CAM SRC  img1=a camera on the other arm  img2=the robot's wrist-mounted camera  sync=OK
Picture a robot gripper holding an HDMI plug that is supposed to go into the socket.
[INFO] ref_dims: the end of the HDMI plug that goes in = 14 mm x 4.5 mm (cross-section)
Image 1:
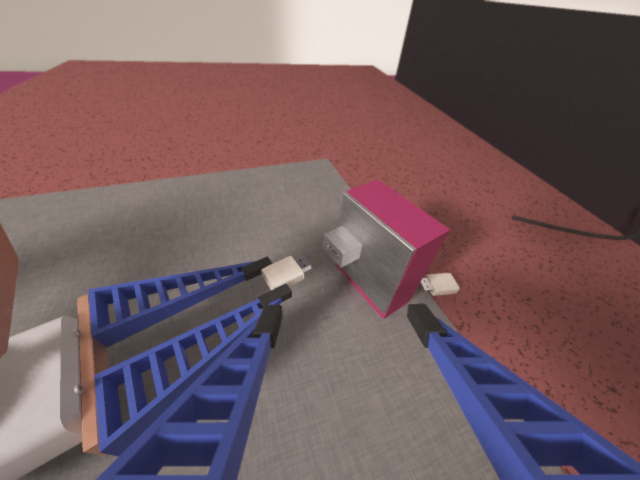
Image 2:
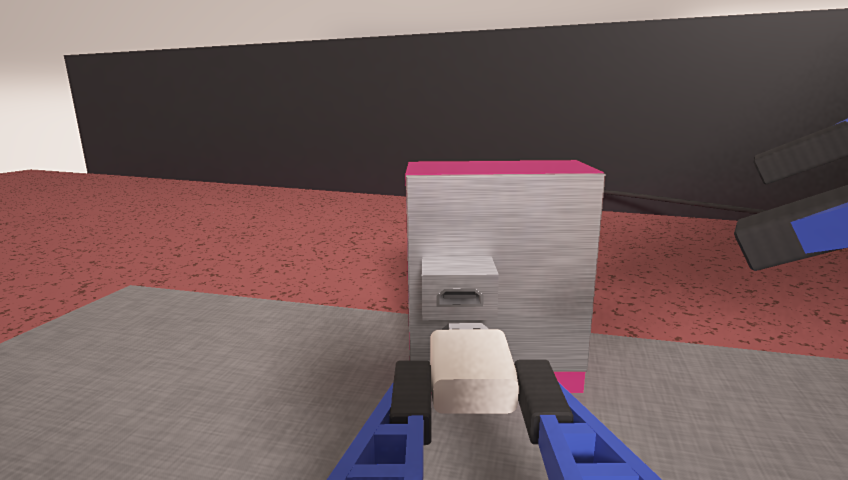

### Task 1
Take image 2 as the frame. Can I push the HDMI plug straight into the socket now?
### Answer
Yes. It's lined up and straight, so push it straight in.
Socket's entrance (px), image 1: (332,250)
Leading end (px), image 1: (307,262)
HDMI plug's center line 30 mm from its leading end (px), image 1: (272,279)
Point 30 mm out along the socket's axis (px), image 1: (301,265)
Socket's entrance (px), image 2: (459,297)
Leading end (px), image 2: (465,329)
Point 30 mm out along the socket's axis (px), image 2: (466,338)
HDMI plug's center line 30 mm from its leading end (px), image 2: (474,386)
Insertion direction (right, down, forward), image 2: [0.01, -0.28, 0.96]
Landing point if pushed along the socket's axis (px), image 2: (459,297)
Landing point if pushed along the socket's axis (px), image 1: (332,250)
